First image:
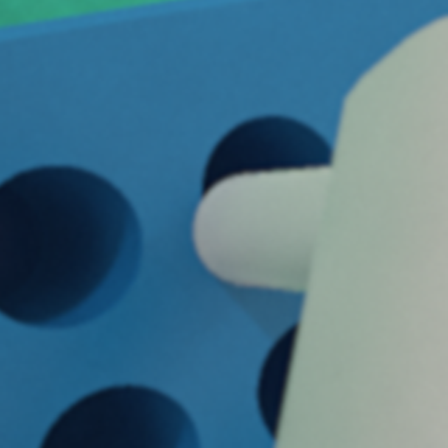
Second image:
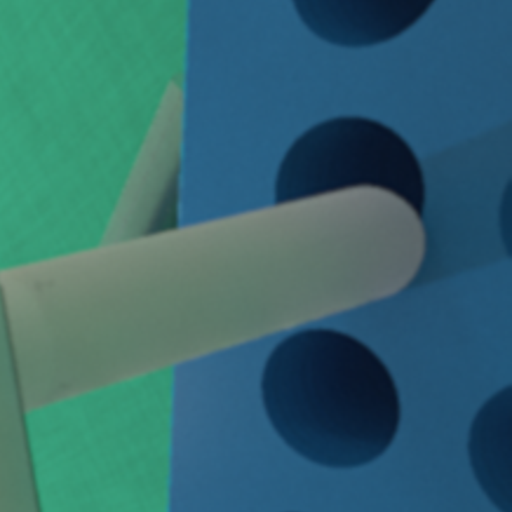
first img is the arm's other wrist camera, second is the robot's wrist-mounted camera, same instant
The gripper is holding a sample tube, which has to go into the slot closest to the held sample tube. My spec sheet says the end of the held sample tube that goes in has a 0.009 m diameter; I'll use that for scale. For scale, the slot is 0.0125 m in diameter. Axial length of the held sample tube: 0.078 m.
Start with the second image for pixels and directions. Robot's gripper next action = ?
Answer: Shift the sample tube 0.42 cm toward the top of the picture and 0.13 cm away from the viewer. Then guide it straight in.
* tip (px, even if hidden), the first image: (244, 229)
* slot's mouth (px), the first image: (275, 188)
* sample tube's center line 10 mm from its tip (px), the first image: (292, 230)
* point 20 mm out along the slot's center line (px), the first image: (383, 181)
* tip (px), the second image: (371, 241)
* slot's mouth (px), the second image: (344, 194)
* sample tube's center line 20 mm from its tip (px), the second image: (201, 288)
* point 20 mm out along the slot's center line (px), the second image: (173, 235)
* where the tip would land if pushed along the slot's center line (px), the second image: (372, 241)
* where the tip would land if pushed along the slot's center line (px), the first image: (244, 229)

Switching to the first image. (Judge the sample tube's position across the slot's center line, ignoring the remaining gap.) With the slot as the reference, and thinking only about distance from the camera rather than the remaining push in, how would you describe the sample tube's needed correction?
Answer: Further from the camera
